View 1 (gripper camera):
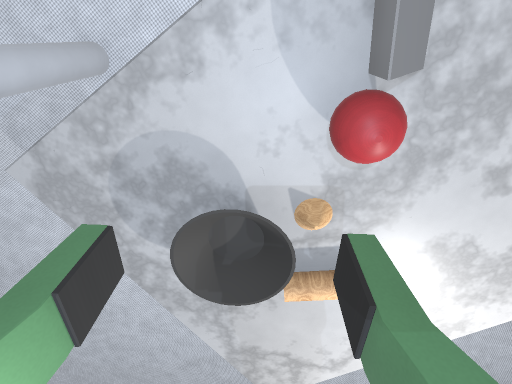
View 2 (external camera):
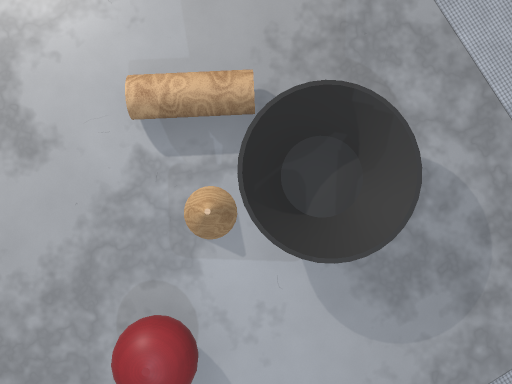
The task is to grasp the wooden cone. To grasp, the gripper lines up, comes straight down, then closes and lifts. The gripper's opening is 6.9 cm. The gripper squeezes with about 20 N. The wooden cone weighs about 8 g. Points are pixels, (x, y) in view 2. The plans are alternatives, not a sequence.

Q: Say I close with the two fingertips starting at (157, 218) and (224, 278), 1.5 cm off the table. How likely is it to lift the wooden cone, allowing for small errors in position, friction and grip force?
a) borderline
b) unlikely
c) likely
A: b

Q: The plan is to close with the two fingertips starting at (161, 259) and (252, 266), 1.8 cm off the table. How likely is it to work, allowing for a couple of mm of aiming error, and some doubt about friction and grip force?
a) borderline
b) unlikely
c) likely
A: b
